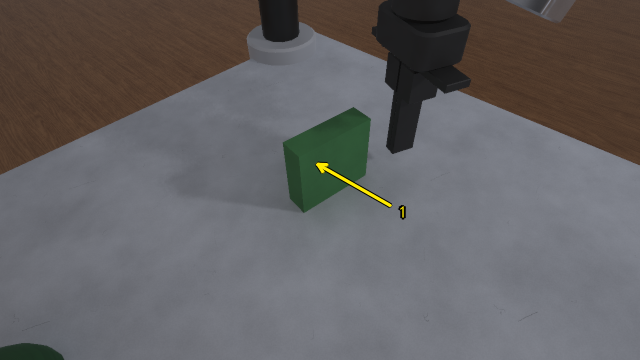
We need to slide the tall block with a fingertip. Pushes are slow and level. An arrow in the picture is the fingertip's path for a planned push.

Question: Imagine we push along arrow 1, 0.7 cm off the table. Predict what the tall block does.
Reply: It slides, and turns counterclockwise by about 55° (seen from above).
